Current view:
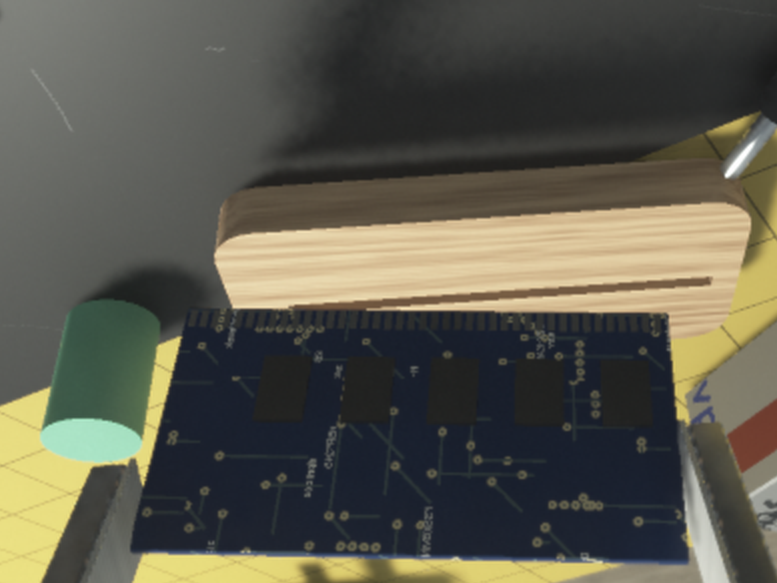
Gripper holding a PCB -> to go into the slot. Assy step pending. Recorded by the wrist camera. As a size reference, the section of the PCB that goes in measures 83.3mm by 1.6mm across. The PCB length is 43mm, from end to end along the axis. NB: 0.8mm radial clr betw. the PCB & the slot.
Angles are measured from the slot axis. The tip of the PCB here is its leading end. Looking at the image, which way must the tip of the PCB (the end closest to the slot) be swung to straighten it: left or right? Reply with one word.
left

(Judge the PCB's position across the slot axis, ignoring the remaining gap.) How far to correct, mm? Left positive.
-14 mm

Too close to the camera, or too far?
Too close.
